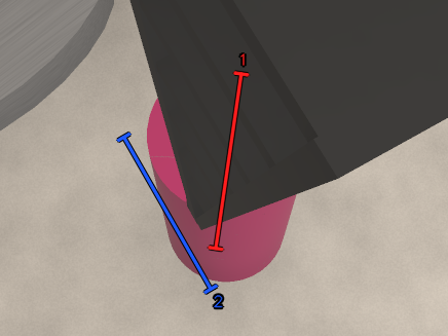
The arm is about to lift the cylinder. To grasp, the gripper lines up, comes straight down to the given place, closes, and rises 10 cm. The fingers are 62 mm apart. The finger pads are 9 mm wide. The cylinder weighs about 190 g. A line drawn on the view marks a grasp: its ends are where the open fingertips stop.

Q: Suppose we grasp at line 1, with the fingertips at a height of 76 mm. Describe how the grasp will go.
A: It's held firmly, and lifts cleanly.
